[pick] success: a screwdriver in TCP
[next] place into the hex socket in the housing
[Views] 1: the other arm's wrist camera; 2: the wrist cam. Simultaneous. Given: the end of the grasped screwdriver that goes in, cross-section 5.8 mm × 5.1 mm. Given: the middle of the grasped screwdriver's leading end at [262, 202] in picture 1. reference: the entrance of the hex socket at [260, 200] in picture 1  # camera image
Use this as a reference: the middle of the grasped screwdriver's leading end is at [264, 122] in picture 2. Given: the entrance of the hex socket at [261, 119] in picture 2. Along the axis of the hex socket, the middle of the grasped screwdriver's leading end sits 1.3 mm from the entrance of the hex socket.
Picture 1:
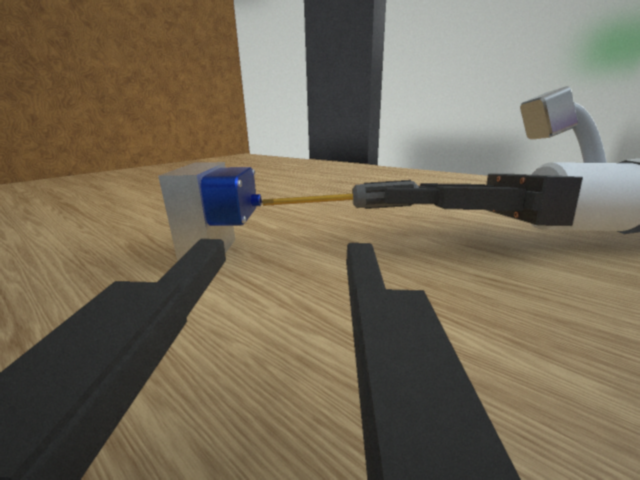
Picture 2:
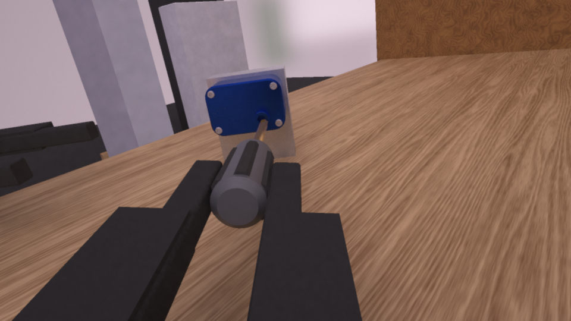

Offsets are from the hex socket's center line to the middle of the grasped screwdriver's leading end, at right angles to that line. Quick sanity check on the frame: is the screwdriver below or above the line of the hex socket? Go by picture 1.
Below
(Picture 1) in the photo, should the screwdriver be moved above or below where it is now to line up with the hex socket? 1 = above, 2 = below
1
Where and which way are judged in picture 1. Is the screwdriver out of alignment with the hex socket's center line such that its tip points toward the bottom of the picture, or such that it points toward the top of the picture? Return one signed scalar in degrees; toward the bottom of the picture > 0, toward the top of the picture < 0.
+3
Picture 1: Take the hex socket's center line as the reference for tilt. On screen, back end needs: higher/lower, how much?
Lower, 3°
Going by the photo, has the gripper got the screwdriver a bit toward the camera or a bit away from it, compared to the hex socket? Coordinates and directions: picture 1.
A bit away from the camera, 2.3 mm.
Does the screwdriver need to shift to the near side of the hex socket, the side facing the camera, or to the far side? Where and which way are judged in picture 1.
near
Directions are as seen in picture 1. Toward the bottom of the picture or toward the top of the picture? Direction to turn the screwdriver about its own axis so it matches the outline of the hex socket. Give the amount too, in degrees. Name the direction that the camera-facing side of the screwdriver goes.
Unclear from this view: somewhere between 20° up and 10° down. A closer look or another angle would help.
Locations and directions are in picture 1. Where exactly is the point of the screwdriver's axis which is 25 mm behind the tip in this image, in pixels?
[291, 200]
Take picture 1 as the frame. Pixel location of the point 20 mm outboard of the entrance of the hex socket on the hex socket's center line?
[283, 199]
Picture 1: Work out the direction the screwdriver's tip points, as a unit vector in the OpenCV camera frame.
[-1.00, 0.06, 0.03]
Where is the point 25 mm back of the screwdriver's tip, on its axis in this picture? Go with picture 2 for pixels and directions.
[261, 131]
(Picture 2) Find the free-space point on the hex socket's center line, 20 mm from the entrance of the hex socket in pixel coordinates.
[258, 126]
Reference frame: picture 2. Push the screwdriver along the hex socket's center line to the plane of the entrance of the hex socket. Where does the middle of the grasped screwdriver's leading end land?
[264, 122]
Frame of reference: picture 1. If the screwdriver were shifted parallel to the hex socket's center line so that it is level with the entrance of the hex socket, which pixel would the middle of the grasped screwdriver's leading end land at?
[261, 202]
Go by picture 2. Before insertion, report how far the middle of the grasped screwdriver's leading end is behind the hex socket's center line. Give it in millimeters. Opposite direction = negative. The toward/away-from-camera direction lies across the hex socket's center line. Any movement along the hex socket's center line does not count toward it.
+1.6
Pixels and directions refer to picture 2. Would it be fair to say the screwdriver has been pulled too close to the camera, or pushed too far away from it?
pushed
